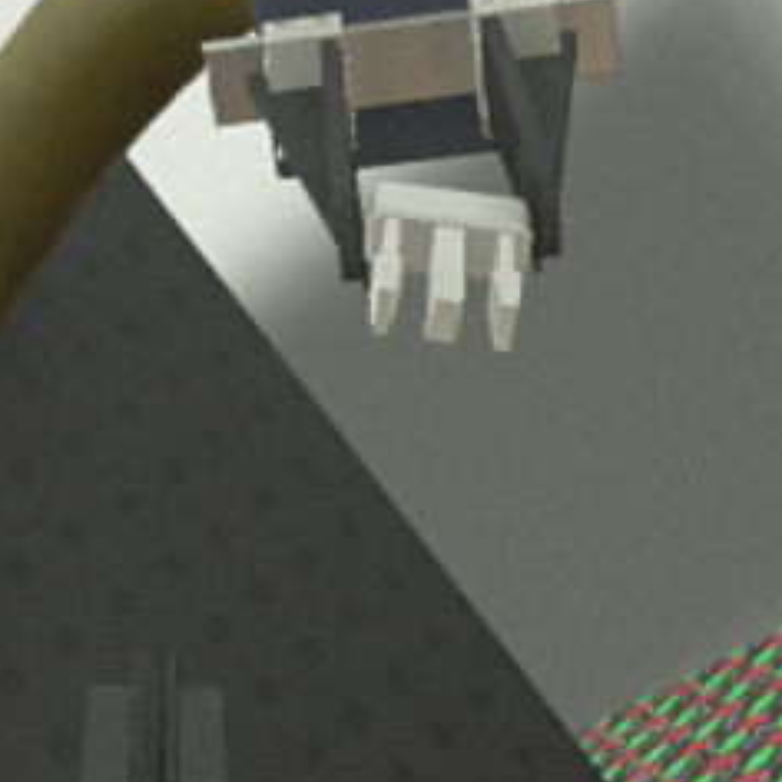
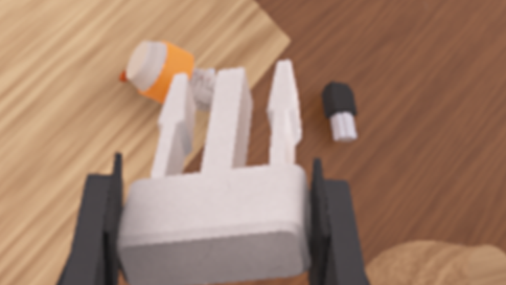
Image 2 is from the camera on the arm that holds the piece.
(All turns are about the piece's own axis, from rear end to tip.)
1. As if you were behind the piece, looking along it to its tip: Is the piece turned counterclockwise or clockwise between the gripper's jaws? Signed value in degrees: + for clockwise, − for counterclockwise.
-14
